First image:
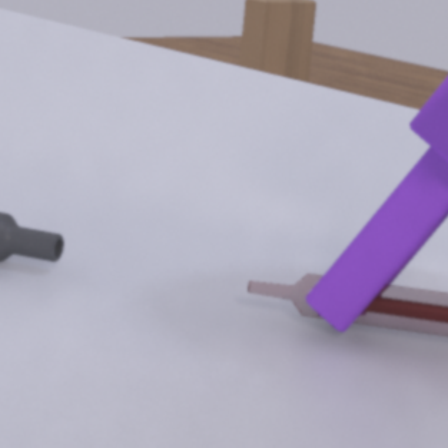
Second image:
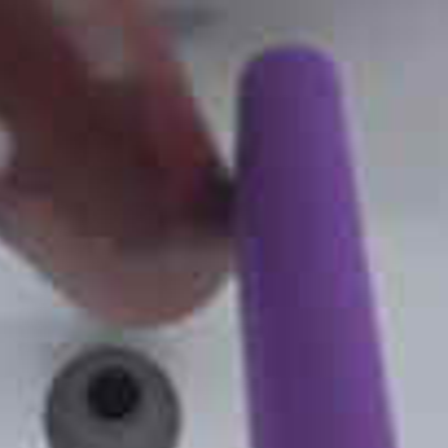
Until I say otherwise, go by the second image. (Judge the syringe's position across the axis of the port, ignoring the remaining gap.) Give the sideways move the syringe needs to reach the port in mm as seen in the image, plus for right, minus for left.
-3.6 mm
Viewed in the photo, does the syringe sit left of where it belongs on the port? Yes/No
No
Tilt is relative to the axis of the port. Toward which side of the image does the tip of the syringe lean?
Right
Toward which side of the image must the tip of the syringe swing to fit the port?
Left
